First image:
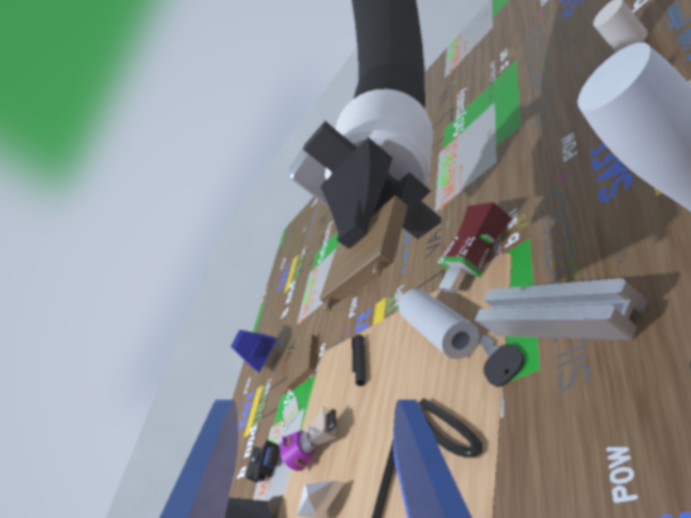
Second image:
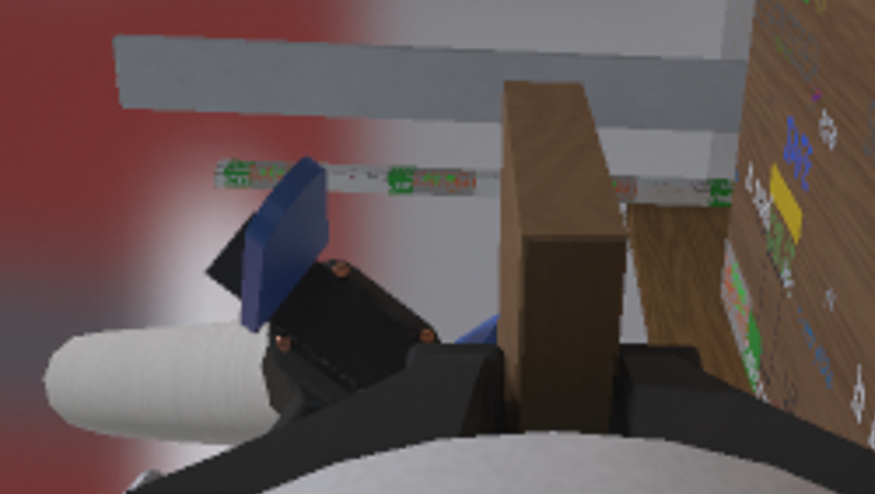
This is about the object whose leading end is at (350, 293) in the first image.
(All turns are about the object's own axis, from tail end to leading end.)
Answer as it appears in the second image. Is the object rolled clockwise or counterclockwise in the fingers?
clockwise

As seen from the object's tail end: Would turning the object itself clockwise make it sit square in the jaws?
no

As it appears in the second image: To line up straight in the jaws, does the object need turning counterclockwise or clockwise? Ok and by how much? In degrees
2.3° counterclockwise

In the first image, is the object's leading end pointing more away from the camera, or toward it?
toward
